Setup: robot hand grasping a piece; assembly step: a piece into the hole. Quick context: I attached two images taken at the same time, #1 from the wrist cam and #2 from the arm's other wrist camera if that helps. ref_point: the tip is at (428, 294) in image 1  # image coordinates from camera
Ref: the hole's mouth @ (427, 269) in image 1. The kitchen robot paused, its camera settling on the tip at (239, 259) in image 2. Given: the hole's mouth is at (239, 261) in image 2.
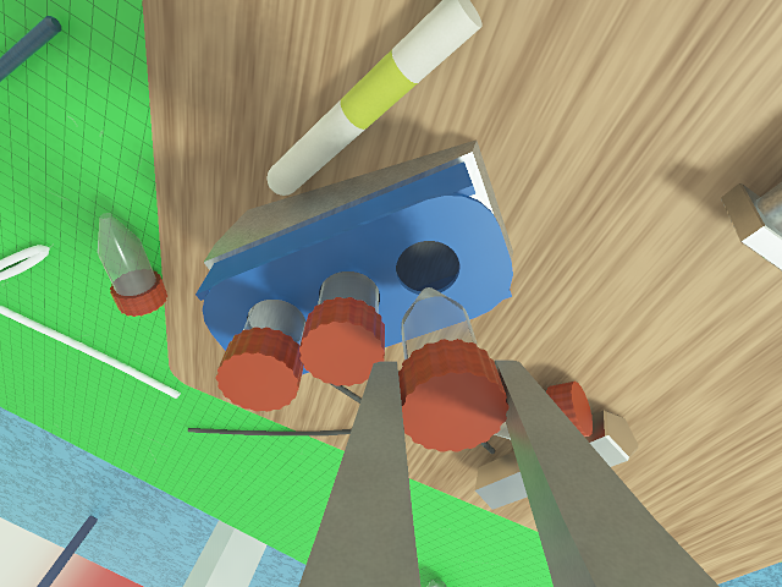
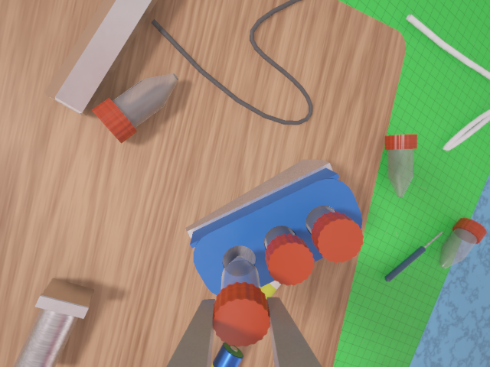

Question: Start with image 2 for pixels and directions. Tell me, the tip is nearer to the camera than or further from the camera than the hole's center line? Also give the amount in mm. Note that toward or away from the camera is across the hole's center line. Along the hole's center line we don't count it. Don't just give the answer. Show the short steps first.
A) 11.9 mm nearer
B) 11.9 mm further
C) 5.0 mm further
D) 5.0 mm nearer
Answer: Image 2: tip at (239, 259), hole at (239, 261)
Image 1: tip at (428, 294), hole at (427, 269)
Let g be the gap along the axis, d the offset away from image 2's camera, and s the offset to the right in image 2
s ≈ 0.4 mm
In image 2 it looks -1.0 mm out along the axis: 0.46 g + 0.89 d = -1.0
In image 1 it looks 8.1 mm out along the axis: 0.52 g - 0.85 d - 0.06 s = 8.1
Solving: g = 7.5 mm, d = -5.0 mm
Final answer: D

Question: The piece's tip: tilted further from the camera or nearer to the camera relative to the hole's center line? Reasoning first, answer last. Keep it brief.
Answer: If it were straight, the piece would be seen about 27° from end-on
It's seen about 30° from end-on
Its rear end leans 30 - 27 = 3° further from the camera, so its tip points nearer to the camera
Final answer: nearer

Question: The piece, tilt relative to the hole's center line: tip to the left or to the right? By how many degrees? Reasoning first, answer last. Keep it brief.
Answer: Tip at (239, 259)
50 mm back along its center line: (241, 317)
If it were straight, that would be at (246, 311)
The difference has a component of 5.6 px to the left
At about 2.25 px/mm, that's 5.6 / 2.25 = 2.5 mm
Its rear end leans asin(2.5 / 50) = 3° that way, so its tip points to the right
Final answer: right, 3°
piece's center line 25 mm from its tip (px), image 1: (438, 340)
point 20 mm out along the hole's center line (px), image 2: (241, 277)
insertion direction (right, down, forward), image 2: [-0.07, -0.22, 0.97]
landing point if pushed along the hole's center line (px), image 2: (239, 253)
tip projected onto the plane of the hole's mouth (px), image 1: (427, 281)
